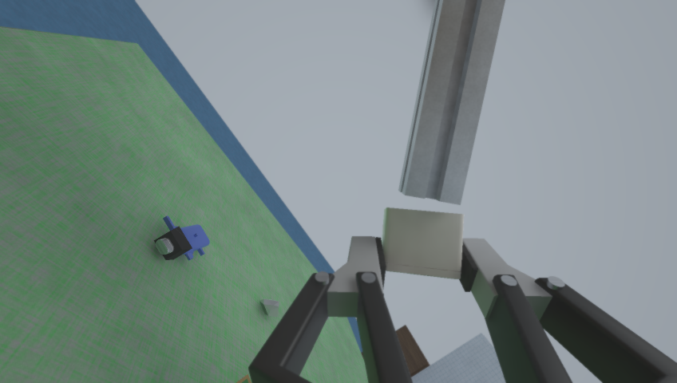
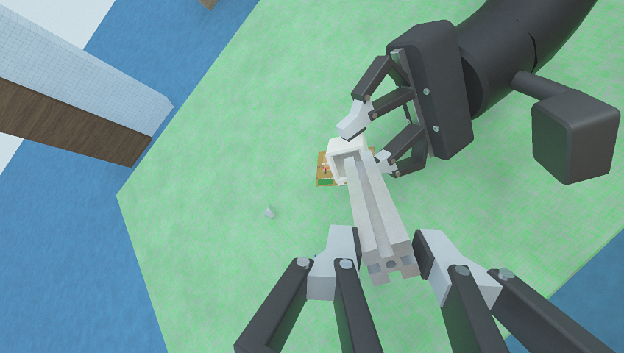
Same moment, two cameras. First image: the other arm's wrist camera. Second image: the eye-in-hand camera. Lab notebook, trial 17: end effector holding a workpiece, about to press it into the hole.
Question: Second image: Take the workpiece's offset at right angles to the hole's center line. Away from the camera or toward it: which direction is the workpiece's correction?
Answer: Away from the camera.
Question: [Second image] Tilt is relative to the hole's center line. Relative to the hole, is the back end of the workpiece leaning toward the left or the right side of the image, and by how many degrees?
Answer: Toward the right side, 7.8 degrees
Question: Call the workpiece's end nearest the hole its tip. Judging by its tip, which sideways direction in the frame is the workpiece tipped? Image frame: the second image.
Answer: Left
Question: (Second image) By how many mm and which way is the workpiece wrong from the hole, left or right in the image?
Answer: 9.0 mm right
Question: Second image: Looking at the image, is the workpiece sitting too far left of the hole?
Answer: No
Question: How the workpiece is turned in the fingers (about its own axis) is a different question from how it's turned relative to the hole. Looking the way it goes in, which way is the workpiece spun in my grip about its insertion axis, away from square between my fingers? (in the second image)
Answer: Counterclockwise
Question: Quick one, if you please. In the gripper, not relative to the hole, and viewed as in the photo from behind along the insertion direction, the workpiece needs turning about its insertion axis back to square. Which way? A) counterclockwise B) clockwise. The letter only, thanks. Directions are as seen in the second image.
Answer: B
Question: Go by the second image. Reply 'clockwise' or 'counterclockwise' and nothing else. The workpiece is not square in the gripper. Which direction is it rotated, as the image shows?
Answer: counterclockwise
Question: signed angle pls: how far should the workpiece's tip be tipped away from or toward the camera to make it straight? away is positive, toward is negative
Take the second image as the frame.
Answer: -8.7°
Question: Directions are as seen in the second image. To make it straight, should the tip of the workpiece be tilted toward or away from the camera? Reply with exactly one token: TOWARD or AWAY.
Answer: TOWARD
